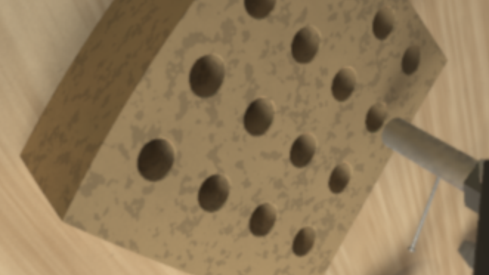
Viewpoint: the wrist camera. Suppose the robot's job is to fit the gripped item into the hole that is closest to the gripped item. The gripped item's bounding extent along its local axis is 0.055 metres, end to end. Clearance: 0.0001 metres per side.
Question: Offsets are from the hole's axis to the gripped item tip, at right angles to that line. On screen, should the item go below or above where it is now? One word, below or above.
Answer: above

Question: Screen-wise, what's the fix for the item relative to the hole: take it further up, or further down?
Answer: Take it further up on the screen.

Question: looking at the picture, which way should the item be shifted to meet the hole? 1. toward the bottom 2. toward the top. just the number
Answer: 2

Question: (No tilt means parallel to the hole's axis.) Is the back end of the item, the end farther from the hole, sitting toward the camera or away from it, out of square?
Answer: Toward the camera

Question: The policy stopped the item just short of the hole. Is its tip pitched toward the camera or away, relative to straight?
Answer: Its tip is pitched away from the camera.

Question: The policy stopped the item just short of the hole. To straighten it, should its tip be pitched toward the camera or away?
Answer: Its tip should be pitched toward the camera.

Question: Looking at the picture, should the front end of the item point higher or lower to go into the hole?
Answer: lower
